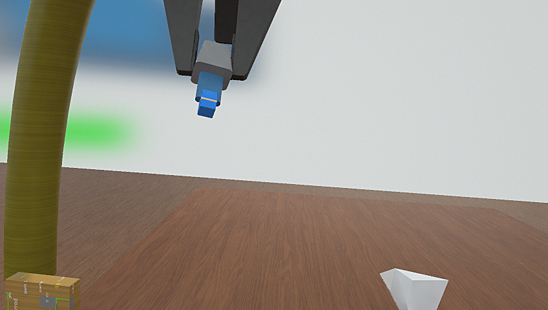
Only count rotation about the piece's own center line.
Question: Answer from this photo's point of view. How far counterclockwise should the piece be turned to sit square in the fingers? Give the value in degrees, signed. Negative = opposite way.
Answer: +14
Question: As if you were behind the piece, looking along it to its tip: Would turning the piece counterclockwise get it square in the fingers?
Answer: No
